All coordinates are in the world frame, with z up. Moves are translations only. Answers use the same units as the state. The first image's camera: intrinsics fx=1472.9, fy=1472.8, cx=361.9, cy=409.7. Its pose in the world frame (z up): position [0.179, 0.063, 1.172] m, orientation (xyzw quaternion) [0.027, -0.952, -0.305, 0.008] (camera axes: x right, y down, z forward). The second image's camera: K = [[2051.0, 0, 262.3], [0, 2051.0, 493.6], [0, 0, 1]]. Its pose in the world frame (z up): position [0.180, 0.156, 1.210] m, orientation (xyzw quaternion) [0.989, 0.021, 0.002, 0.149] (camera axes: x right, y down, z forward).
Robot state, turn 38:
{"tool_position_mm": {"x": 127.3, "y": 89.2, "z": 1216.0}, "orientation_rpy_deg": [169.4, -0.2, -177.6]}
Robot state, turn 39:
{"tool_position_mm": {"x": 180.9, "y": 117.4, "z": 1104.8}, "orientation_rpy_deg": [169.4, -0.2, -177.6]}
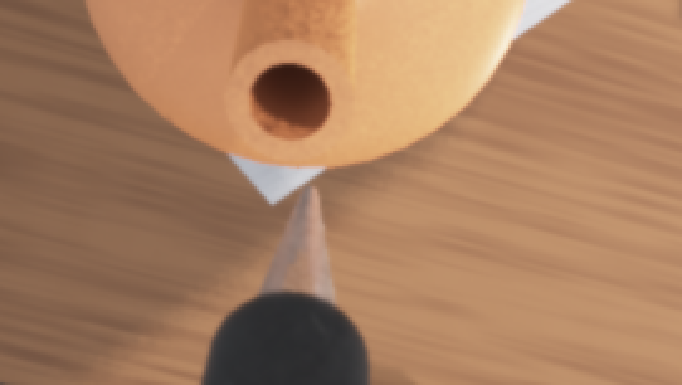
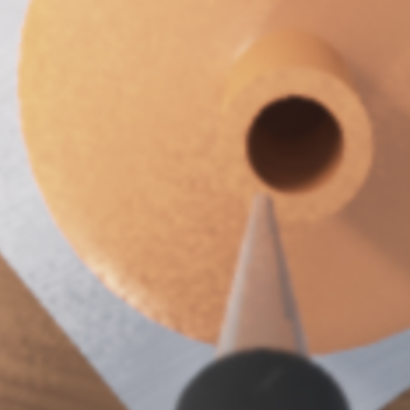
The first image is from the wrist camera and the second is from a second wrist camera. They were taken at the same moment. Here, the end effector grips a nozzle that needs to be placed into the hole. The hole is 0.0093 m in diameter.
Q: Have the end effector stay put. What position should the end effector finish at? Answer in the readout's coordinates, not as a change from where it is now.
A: {"x": 180.9, "y": 117.4, "z": 1104.8}
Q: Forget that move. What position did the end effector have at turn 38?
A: {"x": 127.3, "y": 89.2, "z": 1216.0}
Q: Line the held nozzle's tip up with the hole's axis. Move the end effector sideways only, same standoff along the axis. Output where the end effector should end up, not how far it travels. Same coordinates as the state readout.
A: {"x": 183.7, "y": 118.8, "z": 1104.8}
